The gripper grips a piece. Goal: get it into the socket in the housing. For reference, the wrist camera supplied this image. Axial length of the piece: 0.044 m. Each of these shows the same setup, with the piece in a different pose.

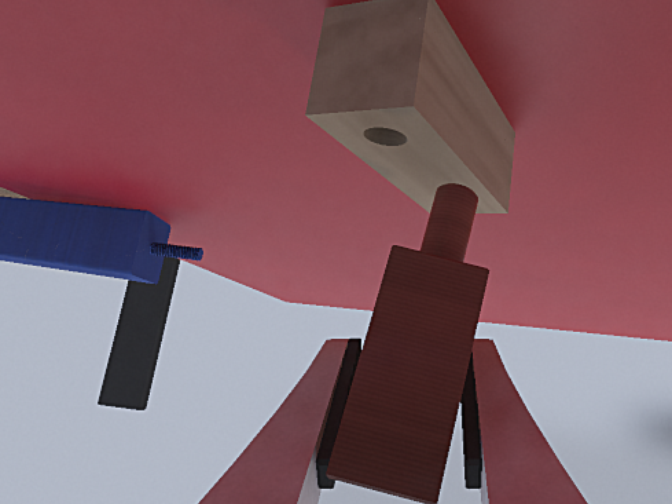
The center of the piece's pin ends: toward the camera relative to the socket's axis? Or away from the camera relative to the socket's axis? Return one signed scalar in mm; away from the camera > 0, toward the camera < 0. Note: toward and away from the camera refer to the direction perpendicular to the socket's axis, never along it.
-1
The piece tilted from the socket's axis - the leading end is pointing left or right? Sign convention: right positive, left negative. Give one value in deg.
7.5
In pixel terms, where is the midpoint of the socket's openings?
(424, 172)
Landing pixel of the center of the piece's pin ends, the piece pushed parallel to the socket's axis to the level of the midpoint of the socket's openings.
(456, 174)

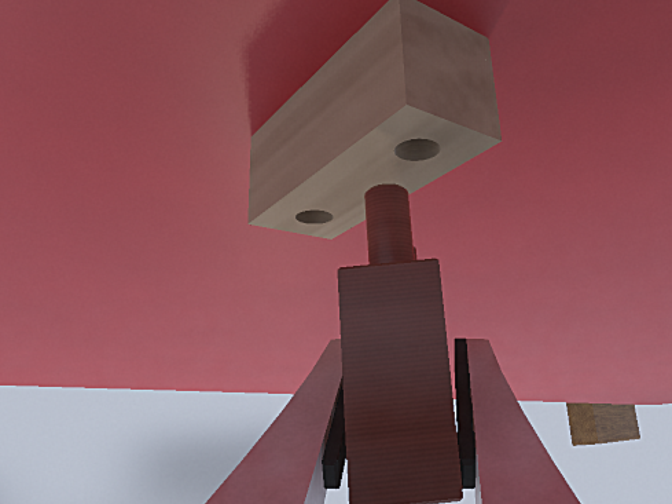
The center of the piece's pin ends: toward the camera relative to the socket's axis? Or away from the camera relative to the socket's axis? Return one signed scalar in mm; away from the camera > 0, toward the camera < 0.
5
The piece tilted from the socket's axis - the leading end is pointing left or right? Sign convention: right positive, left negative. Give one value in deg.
-1.4
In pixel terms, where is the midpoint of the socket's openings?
(360, 187)
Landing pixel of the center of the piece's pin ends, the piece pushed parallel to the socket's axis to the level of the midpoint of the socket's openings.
(392, 196)
